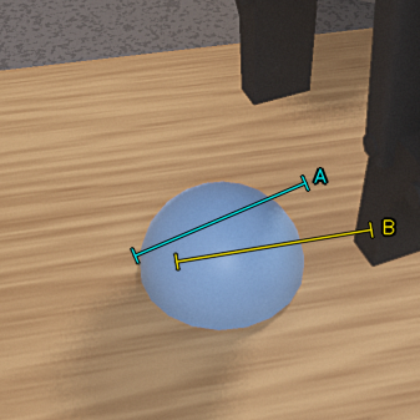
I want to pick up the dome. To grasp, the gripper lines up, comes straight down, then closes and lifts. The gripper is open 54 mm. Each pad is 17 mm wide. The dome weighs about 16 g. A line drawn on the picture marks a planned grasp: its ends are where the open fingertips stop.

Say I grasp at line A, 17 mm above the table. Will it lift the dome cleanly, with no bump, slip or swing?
No.
